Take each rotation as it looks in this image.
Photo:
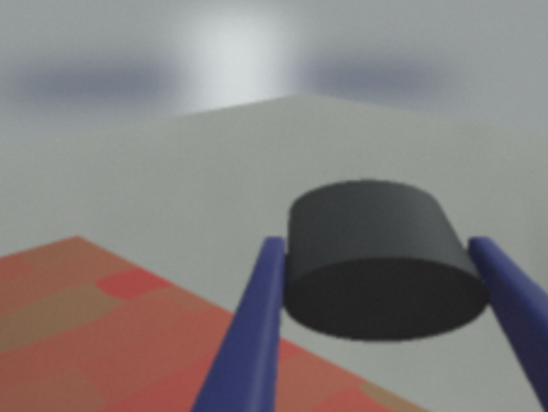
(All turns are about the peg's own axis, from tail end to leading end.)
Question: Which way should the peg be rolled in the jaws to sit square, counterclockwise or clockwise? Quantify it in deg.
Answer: Clockwise, 1°
